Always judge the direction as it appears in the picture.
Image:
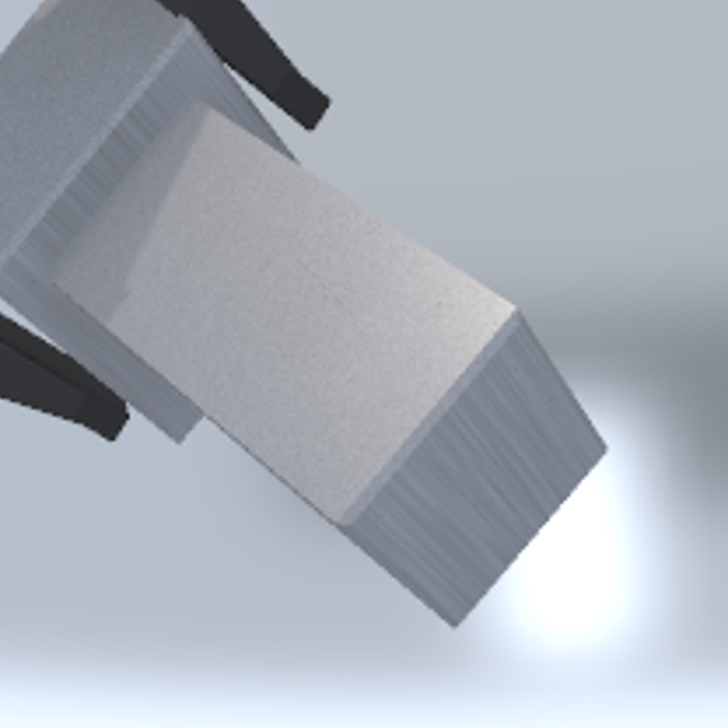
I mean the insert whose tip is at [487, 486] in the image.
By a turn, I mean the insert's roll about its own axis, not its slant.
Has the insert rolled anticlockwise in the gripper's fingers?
No
